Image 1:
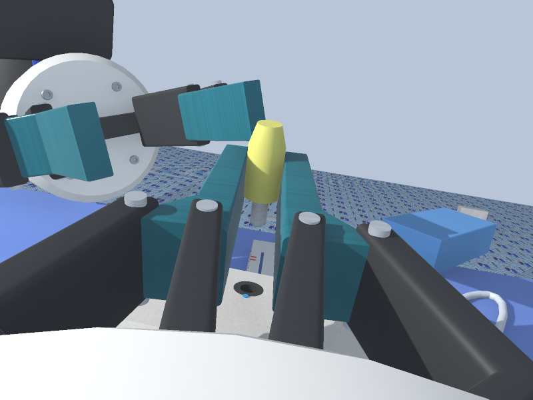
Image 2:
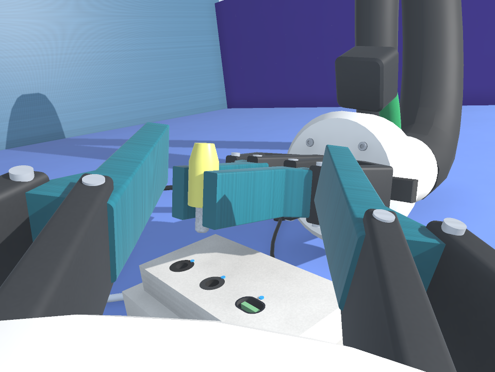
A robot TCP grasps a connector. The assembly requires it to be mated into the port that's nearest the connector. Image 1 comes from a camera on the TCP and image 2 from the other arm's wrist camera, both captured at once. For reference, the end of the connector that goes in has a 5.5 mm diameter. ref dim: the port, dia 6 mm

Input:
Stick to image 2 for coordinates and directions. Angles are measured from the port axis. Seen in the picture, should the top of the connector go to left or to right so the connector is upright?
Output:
left
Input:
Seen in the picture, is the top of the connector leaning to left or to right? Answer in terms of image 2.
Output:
right
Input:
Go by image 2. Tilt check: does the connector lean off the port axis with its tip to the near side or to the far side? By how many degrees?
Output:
6° to the near side
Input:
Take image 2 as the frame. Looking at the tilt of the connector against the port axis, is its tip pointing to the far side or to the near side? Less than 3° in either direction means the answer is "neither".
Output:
Near side
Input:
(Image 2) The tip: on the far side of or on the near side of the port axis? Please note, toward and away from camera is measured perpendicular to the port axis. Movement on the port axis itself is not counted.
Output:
Near side
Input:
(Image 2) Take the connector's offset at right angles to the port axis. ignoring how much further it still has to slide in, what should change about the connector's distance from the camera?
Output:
make it farther
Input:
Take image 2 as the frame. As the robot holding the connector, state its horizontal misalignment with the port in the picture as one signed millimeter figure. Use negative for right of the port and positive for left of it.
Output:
+1.0 mm
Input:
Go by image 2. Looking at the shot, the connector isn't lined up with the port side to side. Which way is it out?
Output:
Left
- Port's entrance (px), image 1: [248, 288]
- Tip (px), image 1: [257, 224]
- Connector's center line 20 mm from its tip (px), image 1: [264, 170]
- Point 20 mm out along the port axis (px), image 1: [256, 236]
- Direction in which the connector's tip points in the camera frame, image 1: [-0.11, 0.89, 0.45]
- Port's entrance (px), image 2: [212, 283]
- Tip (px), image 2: [201, 231]
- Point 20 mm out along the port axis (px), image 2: [205, 239]
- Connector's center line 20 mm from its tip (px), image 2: [203, 182]
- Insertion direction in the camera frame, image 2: [0.11, 0.96, 0.28]
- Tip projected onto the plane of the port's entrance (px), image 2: [210, 284]
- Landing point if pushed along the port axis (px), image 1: [248, 286]
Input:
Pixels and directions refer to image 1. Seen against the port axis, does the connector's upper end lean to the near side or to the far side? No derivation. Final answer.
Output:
Near side
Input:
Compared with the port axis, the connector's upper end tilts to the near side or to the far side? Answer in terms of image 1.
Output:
Near side
